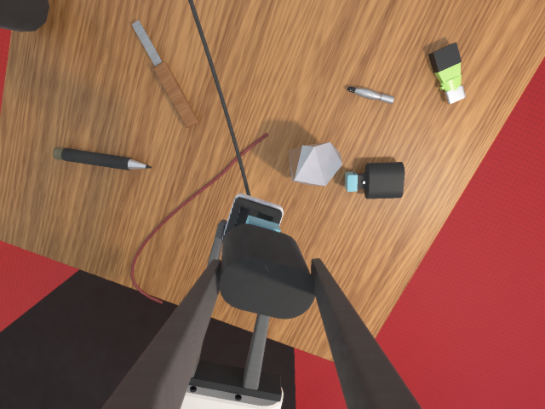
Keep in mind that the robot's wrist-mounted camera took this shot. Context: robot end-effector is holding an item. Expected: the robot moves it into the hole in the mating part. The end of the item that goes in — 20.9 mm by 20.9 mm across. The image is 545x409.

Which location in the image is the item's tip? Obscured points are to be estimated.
(258, 233)
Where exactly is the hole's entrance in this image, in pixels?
(252, 228)
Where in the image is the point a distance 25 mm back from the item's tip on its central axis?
(261, 249)
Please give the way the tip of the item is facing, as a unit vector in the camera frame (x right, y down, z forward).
[-0.11, -0.30, 0.95]
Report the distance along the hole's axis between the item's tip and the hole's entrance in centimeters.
Unclear from nearly end-on: about 0.30 to 2.70 cm. A look from the side would settle it.
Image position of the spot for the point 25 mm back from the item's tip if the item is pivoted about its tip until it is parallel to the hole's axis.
(257, 242)
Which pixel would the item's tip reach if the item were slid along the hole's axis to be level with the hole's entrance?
(258, 230)
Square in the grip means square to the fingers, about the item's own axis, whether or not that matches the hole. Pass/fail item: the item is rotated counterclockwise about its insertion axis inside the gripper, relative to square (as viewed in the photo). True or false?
False
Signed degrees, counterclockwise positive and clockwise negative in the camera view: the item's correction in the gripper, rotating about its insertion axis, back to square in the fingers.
20.1°
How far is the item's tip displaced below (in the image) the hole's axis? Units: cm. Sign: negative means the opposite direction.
0.18
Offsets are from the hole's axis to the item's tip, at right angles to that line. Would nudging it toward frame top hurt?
No
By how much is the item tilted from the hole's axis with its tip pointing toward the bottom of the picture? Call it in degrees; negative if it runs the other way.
-10.5
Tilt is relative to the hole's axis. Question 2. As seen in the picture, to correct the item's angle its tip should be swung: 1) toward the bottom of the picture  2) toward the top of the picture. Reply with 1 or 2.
1
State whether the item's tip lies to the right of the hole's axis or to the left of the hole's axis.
Right
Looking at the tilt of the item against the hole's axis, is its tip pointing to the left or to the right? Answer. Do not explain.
Left
